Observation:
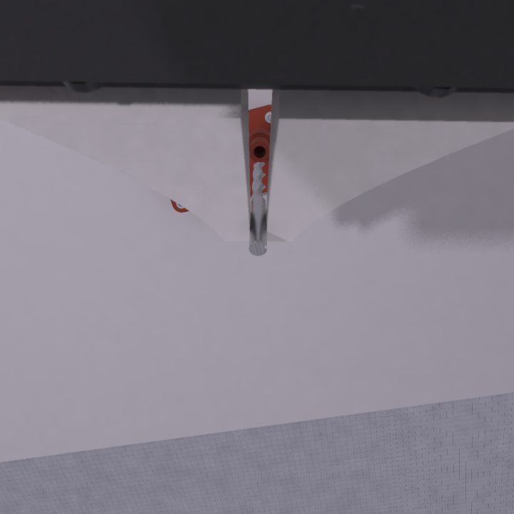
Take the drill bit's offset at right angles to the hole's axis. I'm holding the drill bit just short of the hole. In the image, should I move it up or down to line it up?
down

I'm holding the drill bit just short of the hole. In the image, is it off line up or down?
up

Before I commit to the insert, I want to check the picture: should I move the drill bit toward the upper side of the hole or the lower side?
Move it toward the lower side in the picture.

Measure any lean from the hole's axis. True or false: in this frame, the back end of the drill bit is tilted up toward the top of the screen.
False

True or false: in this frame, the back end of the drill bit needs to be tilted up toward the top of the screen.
True

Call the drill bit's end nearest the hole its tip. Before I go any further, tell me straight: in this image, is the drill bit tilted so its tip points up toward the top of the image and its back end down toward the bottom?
Yes
